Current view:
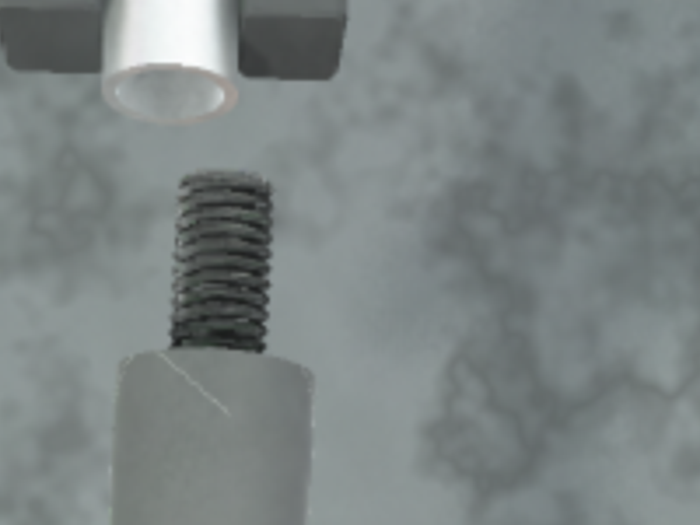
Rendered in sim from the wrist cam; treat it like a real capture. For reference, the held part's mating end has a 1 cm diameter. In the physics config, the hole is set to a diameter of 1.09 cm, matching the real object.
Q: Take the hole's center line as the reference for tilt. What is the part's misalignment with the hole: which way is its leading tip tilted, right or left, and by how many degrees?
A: Right, 2 degrees
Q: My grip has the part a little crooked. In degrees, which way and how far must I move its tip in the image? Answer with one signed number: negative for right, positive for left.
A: 2°
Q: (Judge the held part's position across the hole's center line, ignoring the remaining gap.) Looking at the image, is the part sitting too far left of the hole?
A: No
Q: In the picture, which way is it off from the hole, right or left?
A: right
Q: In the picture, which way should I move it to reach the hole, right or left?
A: left
